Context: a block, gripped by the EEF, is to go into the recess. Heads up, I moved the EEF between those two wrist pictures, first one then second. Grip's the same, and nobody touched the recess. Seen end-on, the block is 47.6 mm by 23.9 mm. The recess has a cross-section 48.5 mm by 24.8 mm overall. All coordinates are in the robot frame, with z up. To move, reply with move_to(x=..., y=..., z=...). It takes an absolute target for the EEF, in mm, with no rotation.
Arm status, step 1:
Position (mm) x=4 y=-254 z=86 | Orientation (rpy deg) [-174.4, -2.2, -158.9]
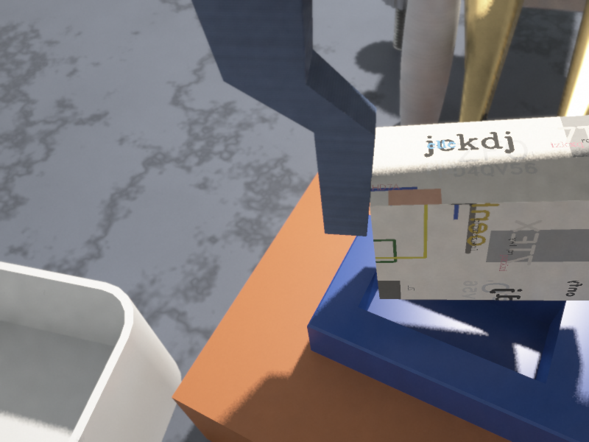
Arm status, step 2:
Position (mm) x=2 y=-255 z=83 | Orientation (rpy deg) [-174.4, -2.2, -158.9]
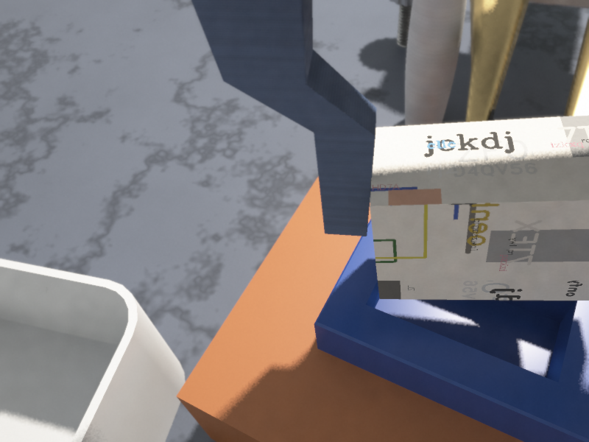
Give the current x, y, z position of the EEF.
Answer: x=2 y=-255 z=83

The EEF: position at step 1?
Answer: x=4 y=-254 z=86

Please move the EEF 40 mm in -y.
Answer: move_to(x=2, y=-295, z=83)

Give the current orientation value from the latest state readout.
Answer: [-174.4, -2.2, -158.9]
